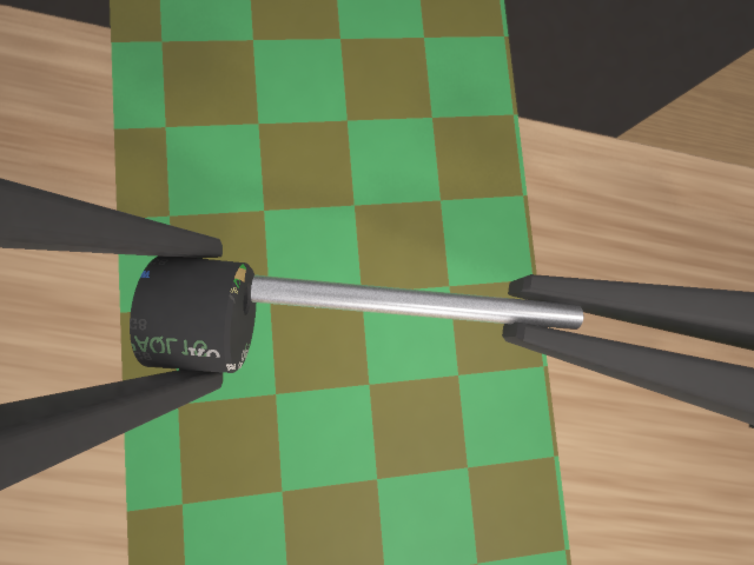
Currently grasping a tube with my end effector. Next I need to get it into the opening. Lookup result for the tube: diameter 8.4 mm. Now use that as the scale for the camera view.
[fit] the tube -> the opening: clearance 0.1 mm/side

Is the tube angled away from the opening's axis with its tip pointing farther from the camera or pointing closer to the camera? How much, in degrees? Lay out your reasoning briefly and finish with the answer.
If it were straight, the tube would be seen about 78° from end-on
It's seen about 79° from end-on
Its rear end leans 79 - 78 = 1° farther from the camera, so its tip points closer to the camera
=> closer, 1°
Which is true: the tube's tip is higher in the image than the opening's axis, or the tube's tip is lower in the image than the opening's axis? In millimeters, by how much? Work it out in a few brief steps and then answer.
Tip at (254, 288), opening at (247, 299)
Gap along the axis ≈ 3.5 mm
Pushed straight in, it lands at (242, 287)
Its miss has a component of 11.2 px up in the image
Scale that way ≈ 3.19 px/mm
Offset = 11.2 / 3.19 = 3.5 mm
=> higher, 3.5 mm
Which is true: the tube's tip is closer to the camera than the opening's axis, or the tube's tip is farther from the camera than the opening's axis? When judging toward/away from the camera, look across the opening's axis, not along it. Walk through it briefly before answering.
Tip at (254, 288), opening at (247, 299)
Gap along the axis ≈ 3.5 mm
Pushed straight in, it lands at (242, 287)
Its miss has a component of 6.2 px closer to the camera
Scale that way ≈ 0.75 px/mm
Offset = 6.2 / 0.75 = 8.3 mm
=> closer
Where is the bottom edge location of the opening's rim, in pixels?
(246, 312)
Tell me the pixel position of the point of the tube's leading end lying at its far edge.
(256, 288)
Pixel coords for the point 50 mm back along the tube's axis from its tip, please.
(415, 302)
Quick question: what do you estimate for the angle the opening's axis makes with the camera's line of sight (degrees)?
77°
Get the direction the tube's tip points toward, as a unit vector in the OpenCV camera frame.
[-0.99, -0.09, -0.10]
